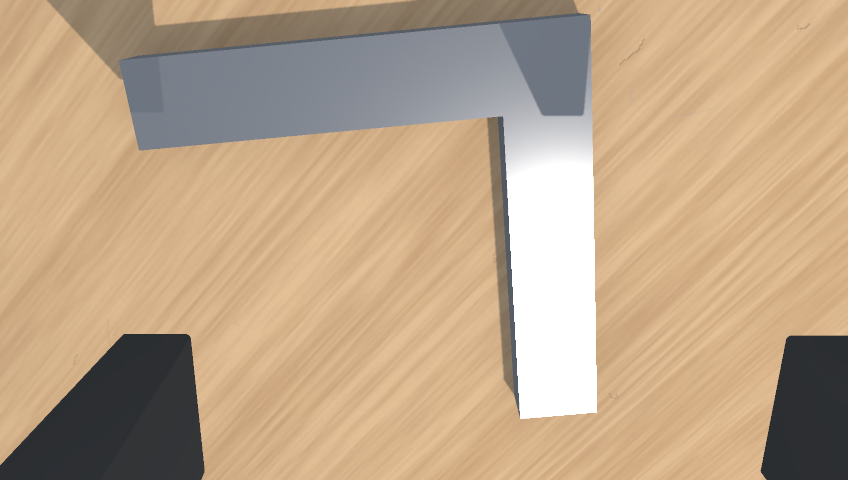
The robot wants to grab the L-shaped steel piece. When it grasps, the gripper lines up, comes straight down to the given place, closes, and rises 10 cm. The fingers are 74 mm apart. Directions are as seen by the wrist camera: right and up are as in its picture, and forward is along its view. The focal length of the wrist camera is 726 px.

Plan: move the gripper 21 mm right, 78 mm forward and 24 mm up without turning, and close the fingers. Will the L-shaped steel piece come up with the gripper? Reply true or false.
true

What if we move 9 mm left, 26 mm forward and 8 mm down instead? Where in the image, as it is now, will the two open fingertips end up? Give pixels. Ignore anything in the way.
[194, 417] and [643, 417]

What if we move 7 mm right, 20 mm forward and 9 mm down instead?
[285, 438] and [759, 438]

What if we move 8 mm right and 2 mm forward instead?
[266, 405] and [825, 405]
